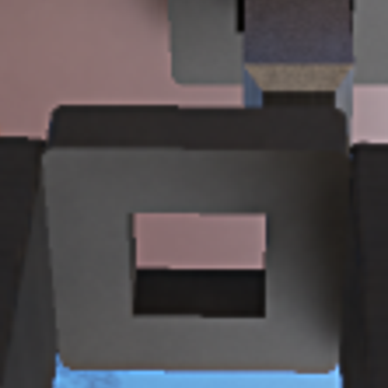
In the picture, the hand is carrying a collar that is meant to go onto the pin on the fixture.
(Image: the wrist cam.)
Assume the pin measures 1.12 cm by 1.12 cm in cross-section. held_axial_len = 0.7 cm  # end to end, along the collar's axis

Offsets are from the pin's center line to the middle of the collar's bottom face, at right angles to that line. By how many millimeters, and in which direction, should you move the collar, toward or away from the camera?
10.9 mm toward the camera
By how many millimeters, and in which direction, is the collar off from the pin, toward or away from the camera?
10.9 mm away from the camera
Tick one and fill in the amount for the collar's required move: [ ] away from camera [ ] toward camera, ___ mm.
Toward camera, 10.9 mm
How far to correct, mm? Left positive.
-10.0 mm
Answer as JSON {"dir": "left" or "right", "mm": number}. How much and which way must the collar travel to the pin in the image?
{"dir": "right", "mm": 10.0}
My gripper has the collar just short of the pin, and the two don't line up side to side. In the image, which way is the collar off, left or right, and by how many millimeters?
Left, 10.0 mm
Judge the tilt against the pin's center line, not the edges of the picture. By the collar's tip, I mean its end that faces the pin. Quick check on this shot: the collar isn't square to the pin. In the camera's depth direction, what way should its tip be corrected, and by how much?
Toward the camera, 4.6°
